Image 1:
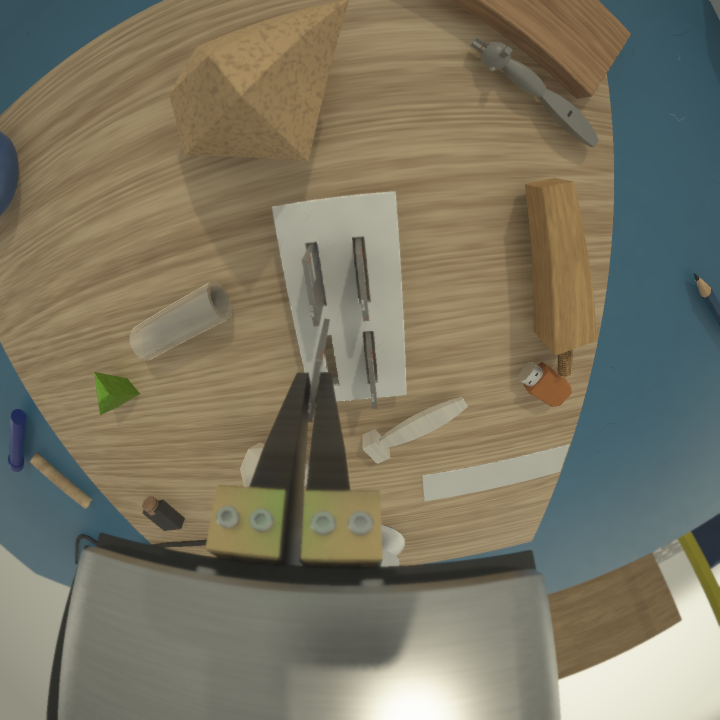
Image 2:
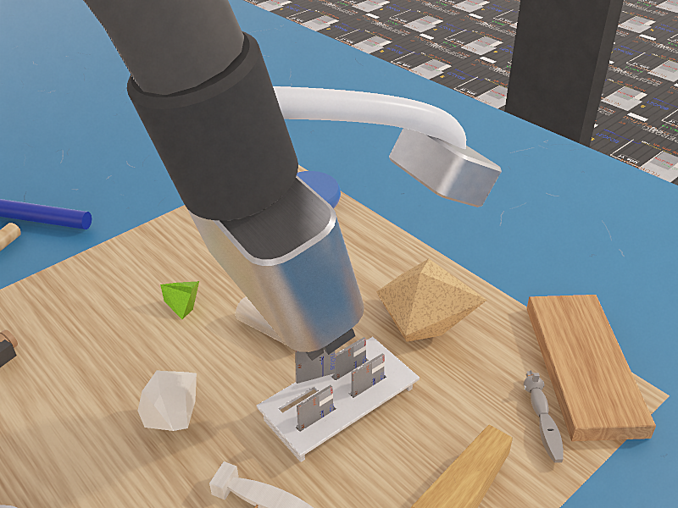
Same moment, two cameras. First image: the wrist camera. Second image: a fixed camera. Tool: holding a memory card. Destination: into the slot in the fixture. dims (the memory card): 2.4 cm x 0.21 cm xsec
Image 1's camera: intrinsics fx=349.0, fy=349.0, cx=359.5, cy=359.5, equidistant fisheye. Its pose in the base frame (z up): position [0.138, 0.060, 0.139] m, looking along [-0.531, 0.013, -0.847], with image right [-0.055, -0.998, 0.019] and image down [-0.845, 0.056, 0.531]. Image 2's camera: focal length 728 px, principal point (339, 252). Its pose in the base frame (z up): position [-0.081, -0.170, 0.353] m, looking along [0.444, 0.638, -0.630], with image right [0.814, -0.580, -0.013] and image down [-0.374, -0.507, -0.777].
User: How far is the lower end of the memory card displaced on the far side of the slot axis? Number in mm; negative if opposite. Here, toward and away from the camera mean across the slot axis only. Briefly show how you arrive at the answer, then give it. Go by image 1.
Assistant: Image 1: leading end at (322, 346), slot at (330, 362)
Image 2: leading end at (315, 377), slot at (298, 399)
Let g be the gap along the axis, d the offset away from image 1's camera, and s the offset to the right in image 1
s ≈ -4.1 mm
In image 1 it looks -5.8 mm out along the axis: 0.54 g + 0.84 d + 0.02 s = -5.8
In image 2 it looks 11.7 mm out along the axis: 0.64 g - 0.23 d - 0.73 s = 11.7
Solving: g = 9.1 mm, d = -12.6 mm
Answer: -12.6
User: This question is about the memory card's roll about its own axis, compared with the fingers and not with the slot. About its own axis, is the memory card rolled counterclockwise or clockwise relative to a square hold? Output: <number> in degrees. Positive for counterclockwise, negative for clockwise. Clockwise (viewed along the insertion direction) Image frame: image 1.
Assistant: -12
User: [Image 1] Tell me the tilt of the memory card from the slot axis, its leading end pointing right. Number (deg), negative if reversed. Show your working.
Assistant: Leading end at (322, 346)
30 mm back along its center line: (314, 389)
If it were straight, that would be at (315, 394)
The difference has a component of 2.1 px left
At about 3.16 px/mm, that's 2.1 / 3.16 = 0.7 mm
Its tail end leans asin(0.7 / 30) = 1° that way, so its leading end points right
Answer: 1
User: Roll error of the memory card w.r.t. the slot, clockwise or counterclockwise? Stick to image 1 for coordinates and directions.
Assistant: clockwise
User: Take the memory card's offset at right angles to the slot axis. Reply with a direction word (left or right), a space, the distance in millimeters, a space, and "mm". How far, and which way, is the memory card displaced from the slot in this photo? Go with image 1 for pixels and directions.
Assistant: left 4.1 mm
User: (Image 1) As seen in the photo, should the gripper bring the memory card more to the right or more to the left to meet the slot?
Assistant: It should bring it more to the right.
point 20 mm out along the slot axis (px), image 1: (328, 390)
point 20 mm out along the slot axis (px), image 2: (296, 376)
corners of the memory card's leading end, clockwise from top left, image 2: (295, 381), (333, 371), (334, 373), (296, 384)
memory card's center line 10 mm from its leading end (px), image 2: (315, 365)
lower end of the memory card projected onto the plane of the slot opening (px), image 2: (315, 387)
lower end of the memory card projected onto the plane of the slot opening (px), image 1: (324, 335)
